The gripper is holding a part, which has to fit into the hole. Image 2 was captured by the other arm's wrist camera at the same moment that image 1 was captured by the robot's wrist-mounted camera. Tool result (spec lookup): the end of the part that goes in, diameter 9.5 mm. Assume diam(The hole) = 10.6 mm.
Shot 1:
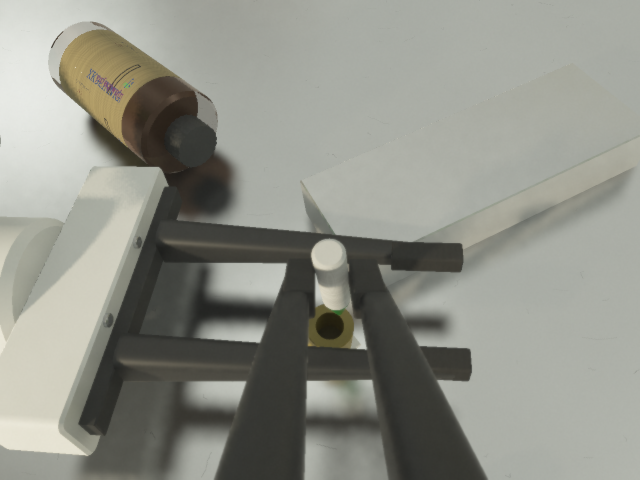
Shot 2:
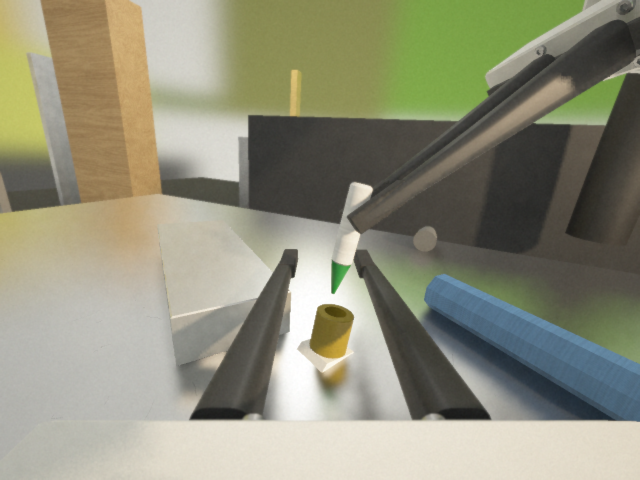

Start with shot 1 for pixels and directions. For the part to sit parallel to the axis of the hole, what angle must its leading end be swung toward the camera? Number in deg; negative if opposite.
2
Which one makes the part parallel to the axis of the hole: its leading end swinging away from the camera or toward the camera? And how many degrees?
Toward, 2°
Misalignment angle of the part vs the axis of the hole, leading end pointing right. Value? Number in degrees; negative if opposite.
5
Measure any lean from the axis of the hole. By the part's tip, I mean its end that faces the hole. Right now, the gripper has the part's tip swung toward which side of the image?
Right
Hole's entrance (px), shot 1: (329, 325)
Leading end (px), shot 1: (339, 312)
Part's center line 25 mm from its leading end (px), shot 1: (334, 288)
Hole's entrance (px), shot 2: (335, 311)
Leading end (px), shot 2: (332, 293)
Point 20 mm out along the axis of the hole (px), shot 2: (344, 272)
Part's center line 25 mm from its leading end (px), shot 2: (345, 244)
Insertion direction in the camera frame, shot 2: [-0.20, 0.96, 0.19]
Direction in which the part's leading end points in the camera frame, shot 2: [-0.22, 0.93, 0.28]
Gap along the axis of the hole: 7.5 mm
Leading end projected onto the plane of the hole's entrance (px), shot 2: (329, 307)
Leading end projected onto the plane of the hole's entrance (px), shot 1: (338, 319)
